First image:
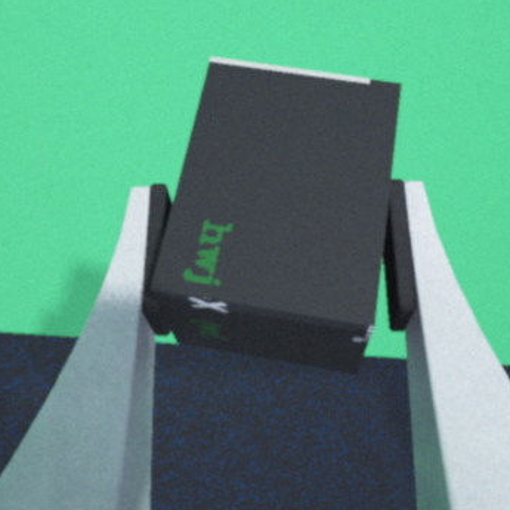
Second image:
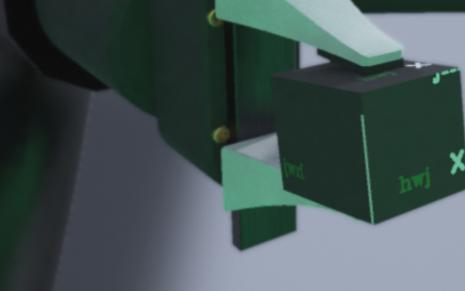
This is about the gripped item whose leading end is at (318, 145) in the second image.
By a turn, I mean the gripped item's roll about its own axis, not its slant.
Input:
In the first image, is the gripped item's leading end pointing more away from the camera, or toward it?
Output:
away

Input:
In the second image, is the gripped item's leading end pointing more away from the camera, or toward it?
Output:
toward

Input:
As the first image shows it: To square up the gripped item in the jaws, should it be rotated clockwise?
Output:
no

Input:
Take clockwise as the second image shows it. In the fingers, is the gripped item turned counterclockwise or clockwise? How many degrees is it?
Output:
counterclockwise, 11 degrees
